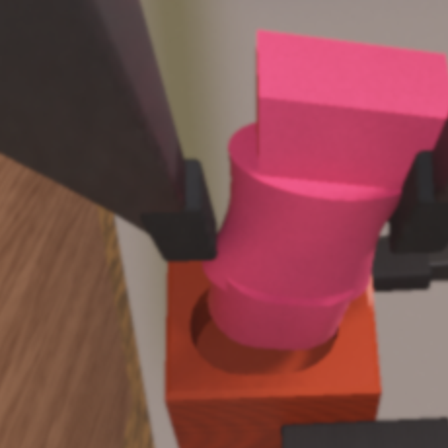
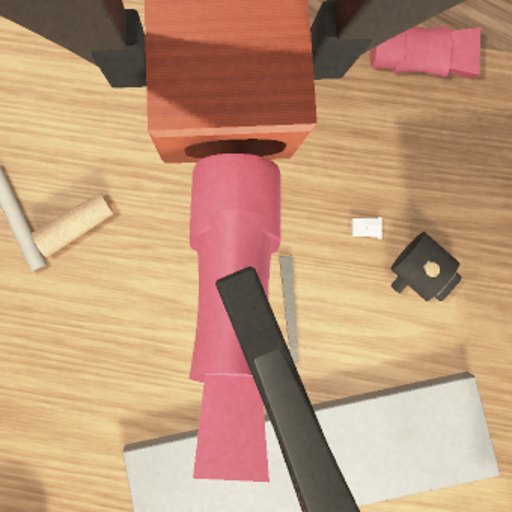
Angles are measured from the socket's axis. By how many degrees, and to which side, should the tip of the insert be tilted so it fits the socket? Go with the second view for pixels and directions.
4° to the left
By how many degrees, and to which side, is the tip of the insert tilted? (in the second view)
4° to the right
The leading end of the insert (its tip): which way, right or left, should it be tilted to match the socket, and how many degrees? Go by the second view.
Left, 4°
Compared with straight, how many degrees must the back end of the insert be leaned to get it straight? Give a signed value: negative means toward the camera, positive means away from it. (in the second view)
+12°
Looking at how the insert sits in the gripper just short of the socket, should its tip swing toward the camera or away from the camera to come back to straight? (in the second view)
Its tip should swing 12° toward the camera.
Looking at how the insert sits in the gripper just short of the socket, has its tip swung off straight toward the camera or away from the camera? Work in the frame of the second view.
Its tip has swung 12° away from the camera.
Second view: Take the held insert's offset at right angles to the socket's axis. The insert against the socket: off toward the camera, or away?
toward the camera
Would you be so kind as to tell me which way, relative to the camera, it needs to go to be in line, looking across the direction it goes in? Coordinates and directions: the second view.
Away from the camera
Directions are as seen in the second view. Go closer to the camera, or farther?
Farther.
